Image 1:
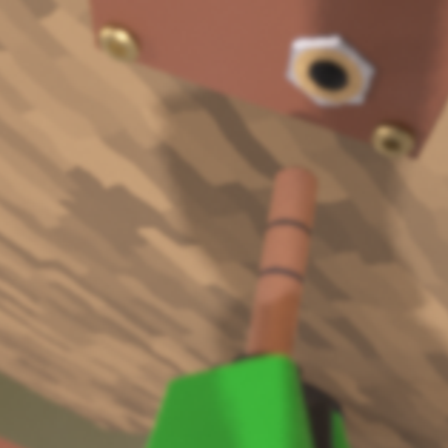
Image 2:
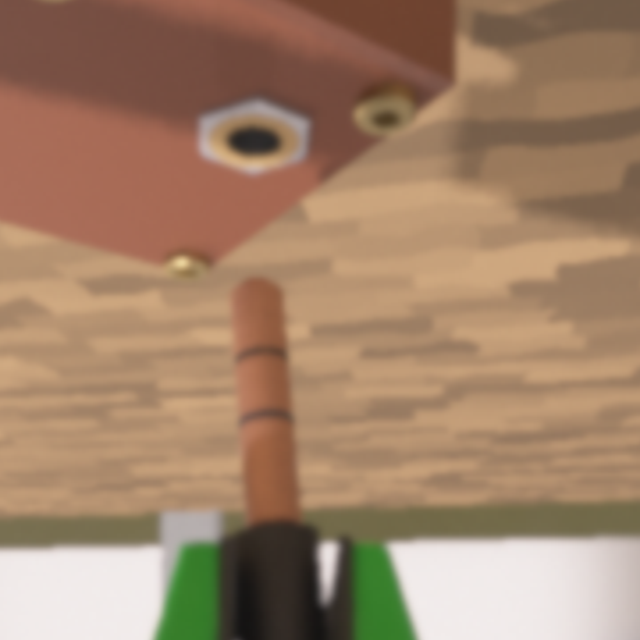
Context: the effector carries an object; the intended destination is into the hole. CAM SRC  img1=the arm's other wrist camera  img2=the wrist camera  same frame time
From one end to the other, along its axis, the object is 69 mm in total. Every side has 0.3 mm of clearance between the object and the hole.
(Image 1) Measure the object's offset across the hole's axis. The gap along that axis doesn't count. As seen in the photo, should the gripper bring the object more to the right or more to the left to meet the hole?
It should bring it more to the left.
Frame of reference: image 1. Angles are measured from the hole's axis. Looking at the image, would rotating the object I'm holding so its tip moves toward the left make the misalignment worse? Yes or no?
Yes
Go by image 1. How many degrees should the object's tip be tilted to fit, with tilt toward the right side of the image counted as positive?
8.8°
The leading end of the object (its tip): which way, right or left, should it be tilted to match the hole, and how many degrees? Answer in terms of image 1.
Right, 8.8°
